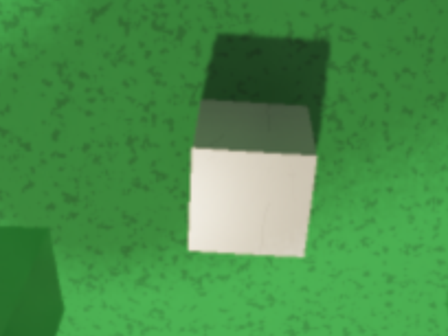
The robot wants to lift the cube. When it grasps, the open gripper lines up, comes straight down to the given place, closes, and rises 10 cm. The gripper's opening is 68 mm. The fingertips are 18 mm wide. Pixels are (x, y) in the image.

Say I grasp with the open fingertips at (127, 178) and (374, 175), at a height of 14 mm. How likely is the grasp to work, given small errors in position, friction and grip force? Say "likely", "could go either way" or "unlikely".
likely
